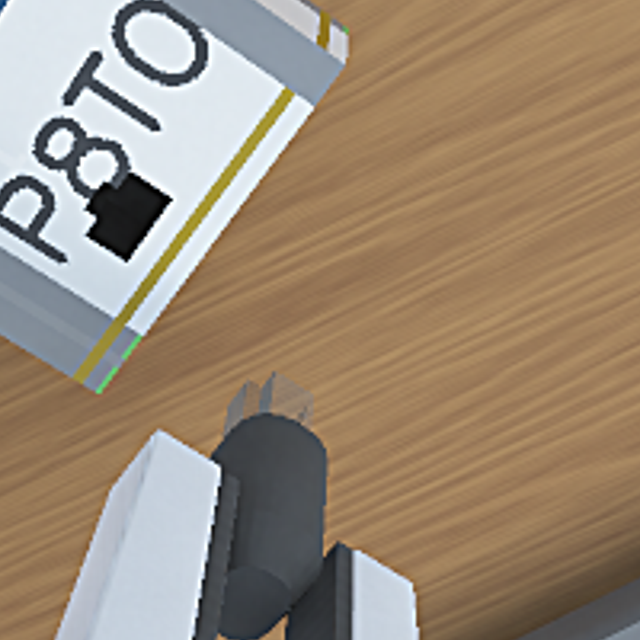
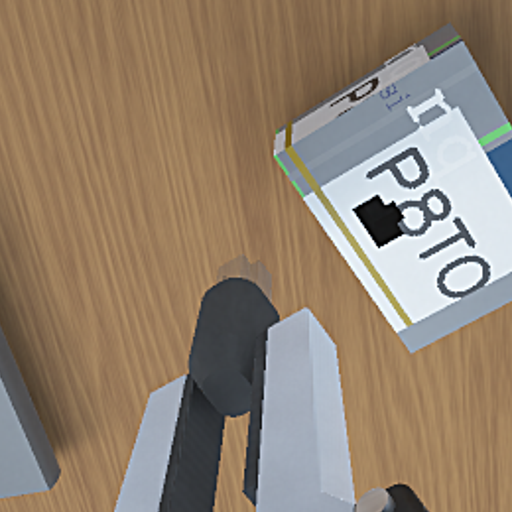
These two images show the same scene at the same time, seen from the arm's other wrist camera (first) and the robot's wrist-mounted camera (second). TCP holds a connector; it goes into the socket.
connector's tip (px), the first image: [271, 411]
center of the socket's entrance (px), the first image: [128, 217]
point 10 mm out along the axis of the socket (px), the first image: [116, 246]
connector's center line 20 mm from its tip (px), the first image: [261, 490]
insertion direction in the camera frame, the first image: [0.01, -0.44, 0.90]
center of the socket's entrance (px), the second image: [378, 221]
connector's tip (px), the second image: [245, 279]
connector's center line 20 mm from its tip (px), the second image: [239, 325]
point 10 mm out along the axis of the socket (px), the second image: [381, 240]
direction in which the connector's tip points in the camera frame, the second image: [0.01, -0.43, 0.90]
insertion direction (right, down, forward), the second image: [0.01, -0.43, 0.90]
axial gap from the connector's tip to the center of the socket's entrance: 10.5 mm
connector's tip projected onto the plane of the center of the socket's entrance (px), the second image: [248, 258]
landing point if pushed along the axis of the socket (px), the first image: [275, 375]
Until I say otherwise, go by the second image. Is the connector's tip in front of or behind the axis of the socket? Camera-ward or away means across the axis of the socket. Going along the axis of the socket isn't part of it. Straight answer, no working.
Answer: behind
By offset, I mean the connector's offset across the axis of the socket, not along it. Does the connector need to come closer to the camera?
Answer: Yes.
